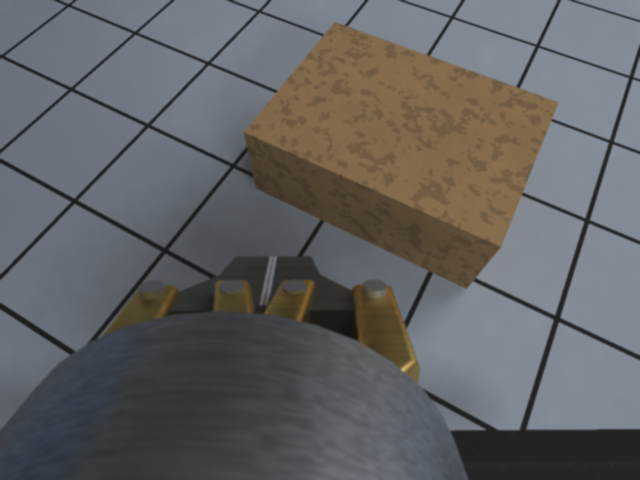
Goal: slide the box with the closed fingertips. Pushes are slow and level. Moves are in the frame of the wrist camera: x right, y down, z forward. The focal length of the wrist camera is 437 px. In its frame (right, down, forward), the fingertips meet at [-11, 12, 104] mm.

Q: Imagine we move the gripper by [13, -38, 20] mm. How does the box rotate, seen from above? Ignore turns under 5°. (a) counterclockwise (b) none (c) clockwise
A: c

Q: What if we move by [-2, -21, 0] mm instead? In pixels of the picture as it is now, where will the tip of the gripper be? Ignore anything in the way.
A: [266, 200]
